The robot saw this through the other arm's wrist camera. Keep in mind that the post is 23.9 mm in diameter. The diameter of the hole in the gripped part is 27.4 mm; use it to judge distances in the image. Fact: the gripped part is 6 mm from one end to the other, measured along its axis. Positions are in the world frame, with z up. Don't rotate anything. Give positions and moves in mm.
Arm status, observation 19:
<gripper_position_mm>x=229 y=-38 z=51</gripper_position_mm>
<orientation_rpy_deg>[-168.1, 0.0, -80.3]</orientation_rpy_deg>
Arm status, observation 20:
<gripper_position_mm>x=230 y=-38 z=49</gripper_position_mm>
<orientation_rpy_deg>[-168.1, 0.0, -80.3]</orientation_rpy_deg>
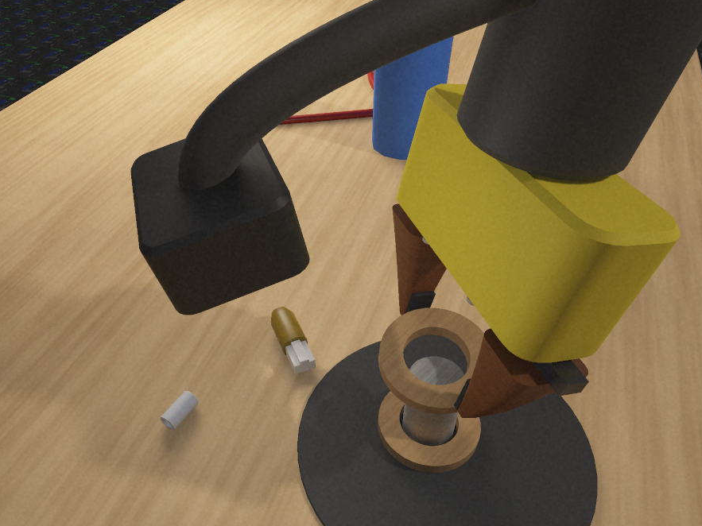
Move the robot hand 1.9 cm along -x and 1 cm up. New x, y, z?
x=211 y=-38 z=59
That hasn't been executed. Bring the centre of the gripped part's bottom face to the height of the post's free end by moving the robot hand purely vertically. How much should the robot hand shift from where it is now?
x=0 y=0 z=-6
